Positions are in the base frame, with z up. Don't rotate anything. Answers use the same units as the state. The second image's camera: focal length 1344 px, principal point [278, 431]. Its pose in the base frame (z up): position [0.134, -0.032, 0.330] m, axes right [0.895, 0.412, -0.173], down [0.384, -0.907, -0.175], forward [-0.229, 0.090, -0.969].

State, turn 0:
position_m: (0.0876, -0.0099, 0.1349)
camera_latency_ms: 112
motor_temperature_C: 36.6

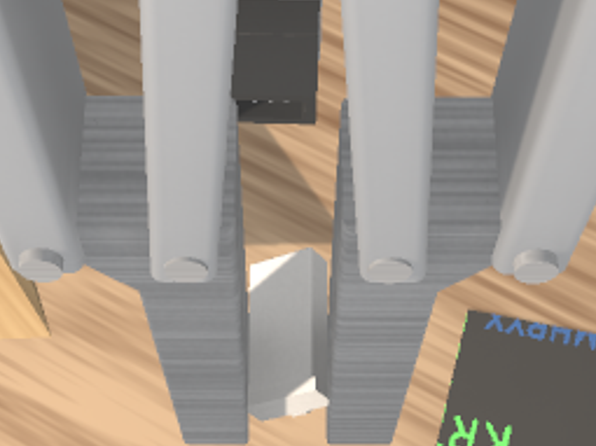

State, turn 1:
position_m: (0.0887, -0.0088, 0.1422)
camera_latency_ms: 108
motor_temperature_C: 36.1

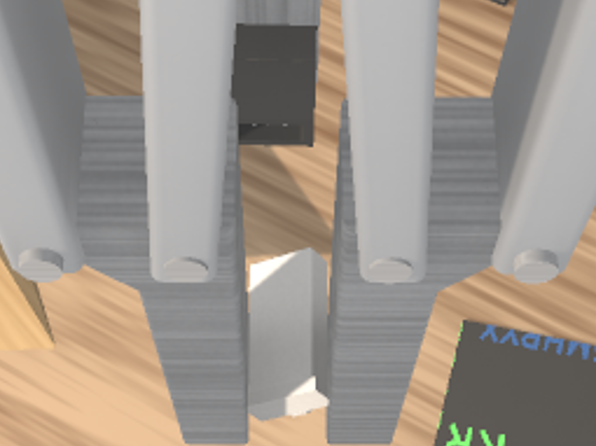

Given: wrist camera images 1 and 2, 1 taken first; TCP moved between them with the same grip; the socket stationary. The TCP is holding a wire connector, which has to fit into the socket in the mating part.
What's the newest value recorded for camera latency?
108 ms

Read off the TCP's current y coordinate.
-0.0088

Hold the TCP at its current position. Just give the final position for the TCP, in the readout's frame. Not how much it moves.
(0.0887, -0.0088, 0.1422)
